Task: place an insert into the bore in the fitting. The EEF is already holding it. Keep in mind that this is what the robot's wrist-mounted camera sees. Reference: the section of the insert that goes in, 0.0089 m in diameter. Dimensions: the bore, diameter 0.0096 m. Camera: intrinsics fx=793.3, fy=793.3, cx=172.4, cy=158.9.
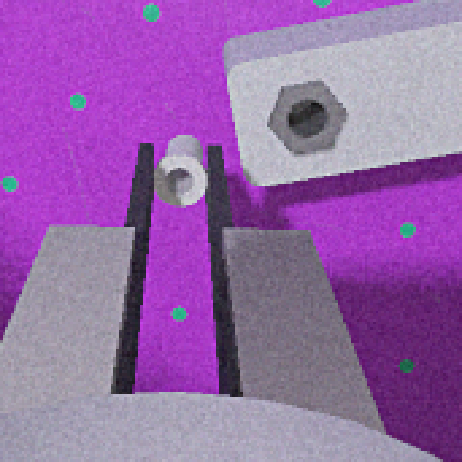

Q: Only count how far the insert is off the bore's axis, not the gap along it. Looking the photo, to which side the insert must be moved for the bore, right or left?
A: Right
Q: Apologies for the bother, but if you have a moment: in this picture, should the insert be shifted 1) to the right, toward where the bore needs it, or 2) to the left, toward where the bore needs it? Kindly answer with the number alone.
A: 1
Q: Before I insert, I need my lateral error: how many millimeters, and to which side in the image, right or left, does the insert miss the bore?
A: 31.3 mm, left
